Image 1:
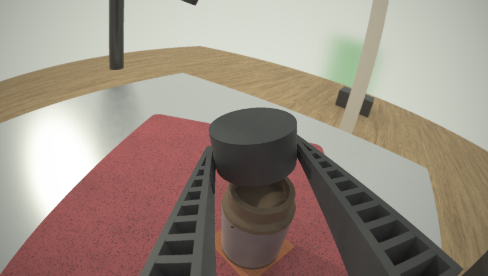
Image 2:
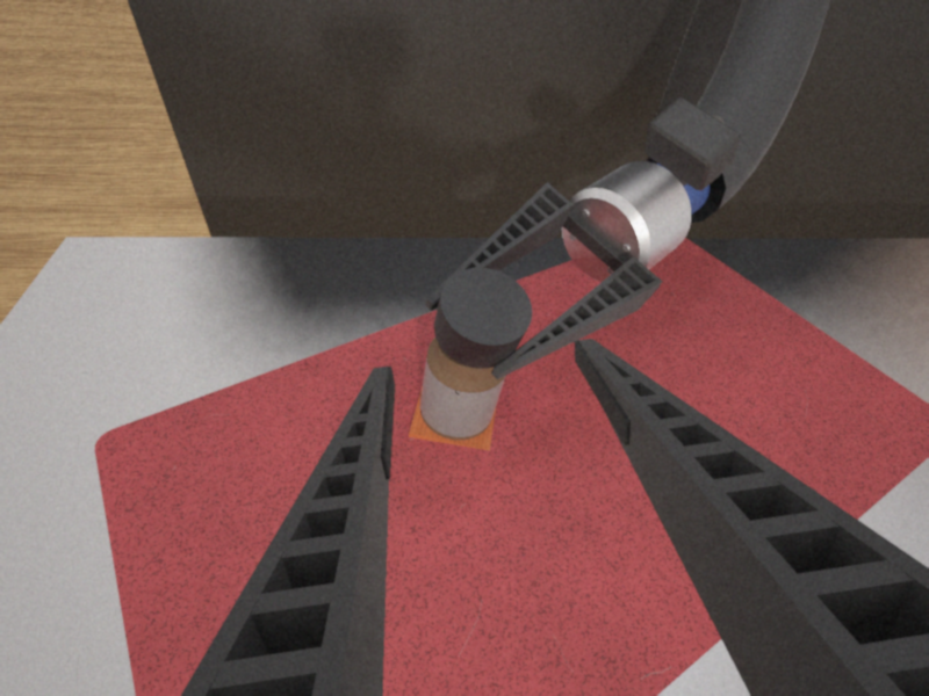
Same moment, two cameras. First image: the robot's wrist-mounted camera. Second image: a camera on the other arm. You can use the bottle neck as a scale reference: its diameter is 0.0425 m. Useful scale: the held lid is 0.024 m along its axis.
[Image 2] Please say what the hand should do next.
Swing the held lid's back end 5° left and 11° away from the camera, pivoting on its leading end. Move the held lid 1 mm left and 7 mm away from the camera. Then slide it straight on.
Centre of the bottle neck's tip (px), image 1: (262, 186)
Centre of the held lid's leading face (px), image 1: (256, 160)
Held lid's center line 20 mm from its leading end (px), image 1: (253, 130)
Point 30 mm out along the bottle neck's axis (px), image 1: (269, 147)
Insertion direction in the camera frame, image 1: [-0.08, 0.84, 0.53]
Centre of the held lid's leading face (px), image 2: (476, 330)
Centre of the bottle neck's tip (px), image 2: (471, 341)
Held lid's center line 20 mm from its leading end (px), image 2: (485, 309)
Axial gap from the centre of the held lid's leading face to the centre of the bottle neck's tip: 17 mm
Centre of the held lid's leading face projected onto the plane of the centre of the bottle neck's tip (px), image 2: (472, 350)
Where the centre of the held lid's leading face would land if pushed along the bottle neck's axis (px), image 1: (253, 181)
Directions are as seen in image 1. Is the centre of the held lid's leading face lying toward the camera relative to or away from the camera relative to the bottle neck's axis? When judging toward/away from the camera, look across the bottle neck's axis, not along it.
Away
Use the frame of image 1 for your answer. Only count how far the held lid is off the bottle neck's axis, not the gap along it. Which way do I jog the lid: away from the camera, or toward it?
toward
